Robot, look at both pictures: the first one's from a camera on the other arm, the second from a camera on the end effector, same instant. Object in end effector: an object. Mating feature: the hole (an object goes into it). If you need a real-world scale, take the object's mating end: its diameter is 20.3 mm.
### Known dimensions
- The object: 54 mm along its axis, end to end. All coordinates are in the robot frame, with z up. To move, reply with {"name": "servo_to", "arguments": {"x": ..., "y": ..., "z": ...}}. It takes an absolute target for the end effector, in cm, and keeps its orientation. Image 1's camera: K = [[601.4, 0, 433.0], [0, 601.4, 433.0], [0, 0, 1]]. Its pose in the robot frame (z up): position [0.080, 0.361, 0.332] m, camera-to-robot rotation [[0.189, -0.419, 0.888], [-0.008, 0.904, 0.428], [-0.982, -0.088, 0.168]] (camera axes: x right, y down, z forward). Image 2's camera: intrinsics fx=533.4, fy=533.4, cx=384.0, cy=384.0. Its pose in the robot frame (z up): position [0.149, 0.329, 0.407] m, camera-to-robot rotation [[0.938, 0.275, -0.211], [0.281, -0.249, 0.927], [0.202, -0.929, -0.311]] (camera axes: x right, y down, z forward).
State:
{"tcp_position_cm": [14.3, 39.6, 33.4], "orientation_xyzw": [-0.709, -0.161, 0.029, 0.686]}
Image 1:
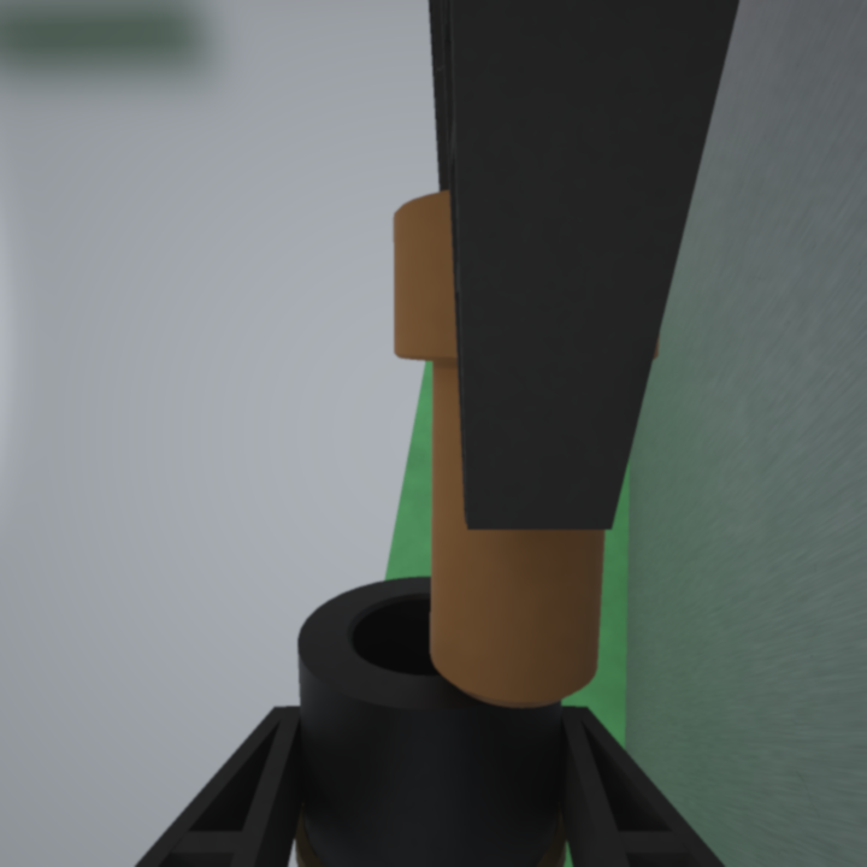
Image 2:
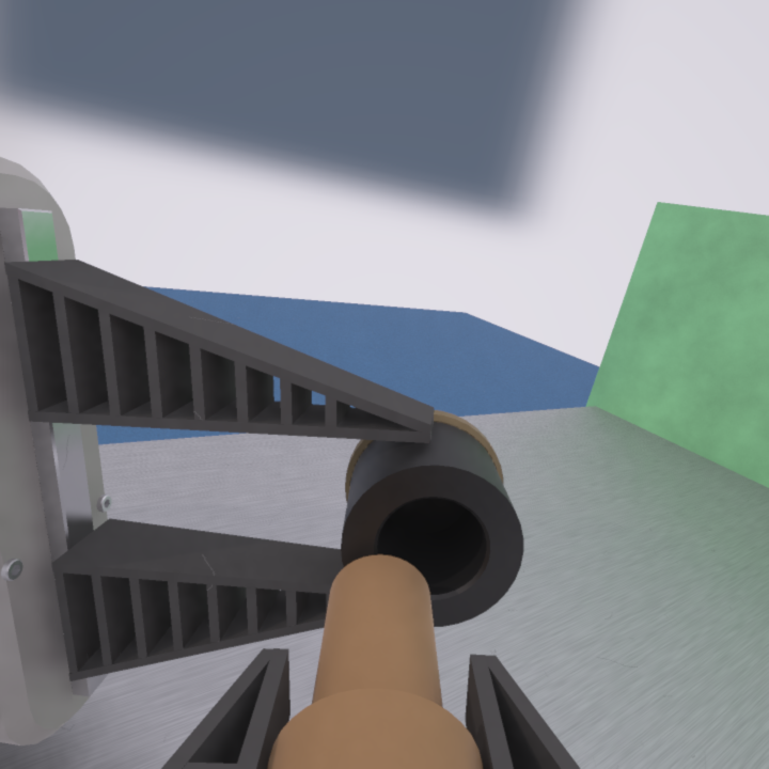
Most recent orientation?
[-0.709, -0.161, 0.029, 0.686]

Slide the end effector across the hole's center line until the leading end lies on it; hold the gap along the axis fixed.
{"name": "servo_to", "arguments": {"x": 15.1, "y": 39.9, "z": 34.6}}
